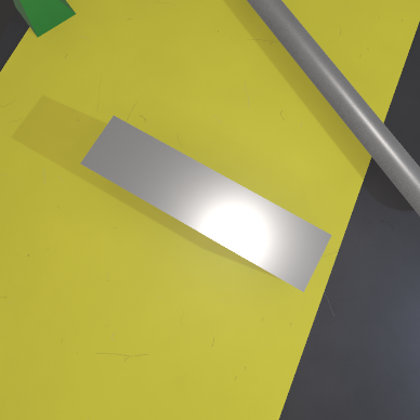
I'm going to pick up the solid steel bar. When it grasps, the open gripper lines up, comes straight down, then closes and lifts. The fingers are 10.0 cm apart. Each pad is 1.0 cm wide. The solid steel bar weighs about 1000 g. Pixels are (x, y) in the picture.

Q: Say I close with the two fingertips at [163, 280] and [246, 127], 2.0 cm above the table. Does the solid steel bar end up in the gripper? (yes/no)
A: yes
